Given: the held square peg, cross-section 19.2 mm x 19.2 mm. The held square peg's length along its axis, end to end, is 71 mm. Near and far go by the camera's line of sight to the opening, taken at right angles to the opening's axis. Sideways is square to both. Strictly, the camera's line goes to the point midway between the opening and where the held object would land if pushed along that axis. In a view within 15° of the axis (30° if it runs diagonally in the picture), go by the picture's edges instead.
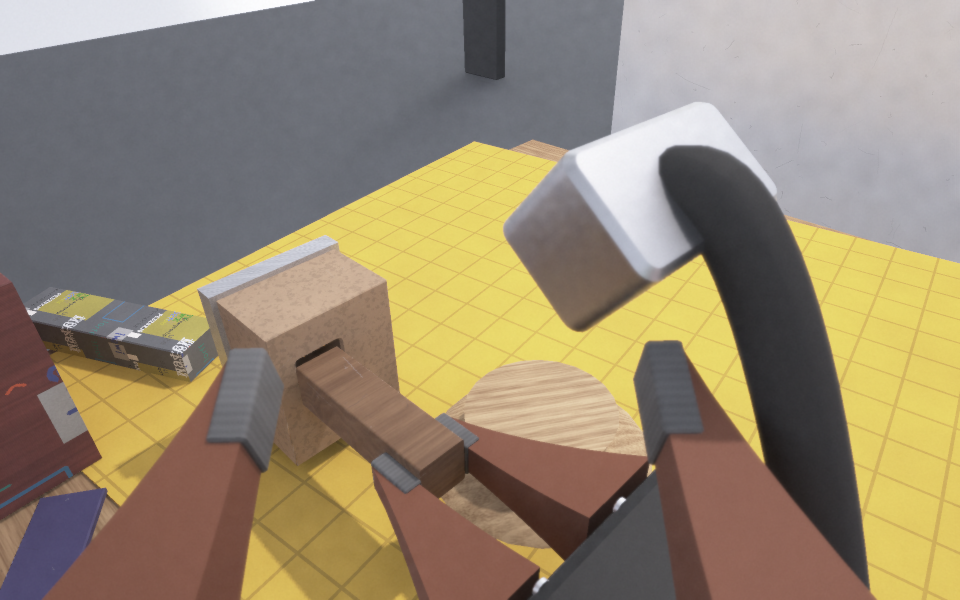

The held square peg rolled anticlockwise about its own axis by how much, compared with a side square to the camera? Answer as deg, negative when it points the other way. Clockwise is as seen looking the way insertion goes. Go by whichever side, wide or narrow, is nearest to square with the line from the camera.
-29.3
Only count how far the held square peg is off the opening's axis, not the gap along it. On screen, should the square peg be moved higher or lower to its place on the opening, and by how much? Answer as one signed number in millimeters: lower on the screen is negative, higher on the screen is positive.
+2 mm
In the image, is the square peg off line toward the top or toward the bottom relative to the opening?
Toward the bottom
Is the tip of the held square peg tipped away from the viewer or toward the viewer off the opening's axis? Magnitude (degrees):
0.0°
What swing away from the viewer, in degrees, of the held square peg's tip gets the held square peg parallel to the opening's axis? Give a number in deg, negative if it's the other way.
0.0
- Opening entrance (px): x=322, y=370
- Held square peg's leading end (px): x=320, y=375
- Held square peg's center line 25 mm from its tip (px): x=358, y=406
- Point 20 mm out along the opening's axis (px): x=352, y=394
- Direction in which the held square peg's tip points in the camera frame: [-0.71, -0.39, 0.59]
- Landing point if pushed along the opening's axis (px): x=318, y=374
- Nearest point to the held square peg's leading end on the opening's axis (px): x=324, y=372
